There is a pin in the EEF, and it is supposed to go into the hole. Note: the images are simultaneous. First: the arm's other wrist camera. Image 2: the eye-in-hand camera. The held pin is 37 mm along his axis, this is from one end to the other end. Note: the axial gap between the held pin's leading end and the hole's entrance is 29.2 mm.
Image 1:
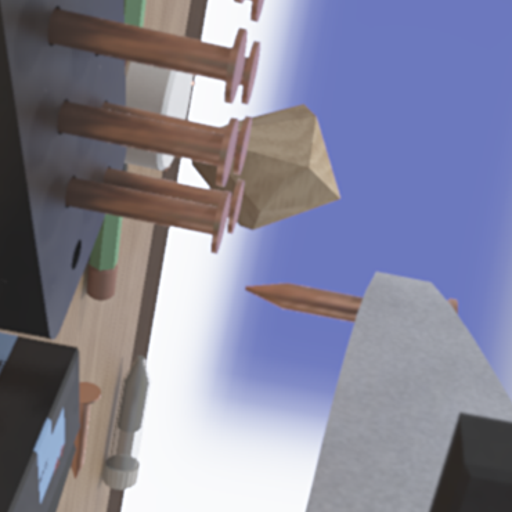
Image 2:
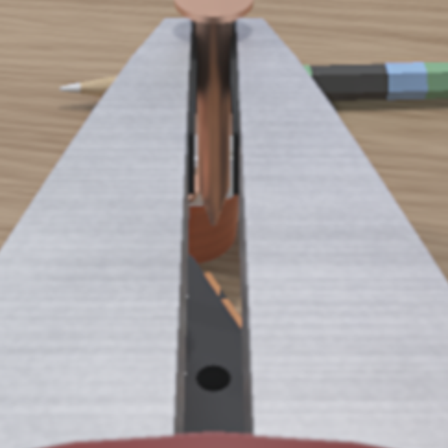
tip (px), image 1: (245, 288)
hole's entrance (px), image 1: (76, 254)
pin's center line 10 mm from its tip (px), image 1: (301, 298)
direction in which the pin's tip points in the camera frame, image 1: [-0.98, -0.20, -0.09]
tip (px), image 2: (213, 224)
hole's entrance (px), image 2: (213, 378)
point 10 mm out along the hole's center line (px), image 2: (213, 327)
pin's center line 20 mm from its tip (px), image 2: (213, 105)
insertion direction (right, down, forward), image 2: [0.00, 0.91, 0.42]
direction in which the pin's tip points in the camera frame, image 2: [0.00, 0.91, 0.42]
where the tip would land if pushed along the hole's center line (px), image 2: (213, 378)
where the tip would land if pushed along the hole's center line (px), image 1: (76, 254)
